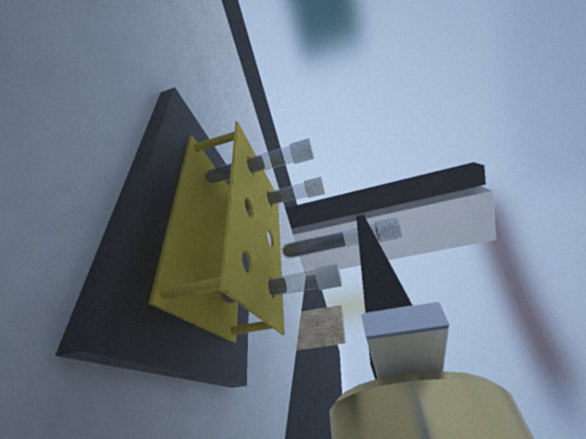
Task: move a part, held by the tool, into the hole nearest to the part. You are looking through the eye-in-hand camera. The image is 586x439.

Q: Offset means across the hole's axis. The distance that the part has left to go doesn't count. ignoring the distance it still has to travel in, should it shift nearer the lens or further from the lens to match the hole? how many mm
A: further from the lens, 3.7 mm
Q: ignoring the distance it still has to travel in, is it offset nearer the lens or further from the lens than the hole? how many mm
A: nearer the lens, 3.7 mm
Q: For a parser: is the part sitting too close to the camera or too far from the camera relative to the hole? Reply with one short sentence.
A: It is too close to the camera.
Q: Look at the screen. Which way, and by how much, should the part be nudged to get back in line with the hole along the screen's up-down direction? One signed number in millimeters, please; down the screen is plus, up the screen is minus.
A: -9.9 mm
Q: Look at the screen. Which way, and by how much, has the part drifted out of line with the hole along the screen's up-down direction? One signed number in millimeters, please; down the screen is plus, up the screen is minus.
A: +9.9 mm
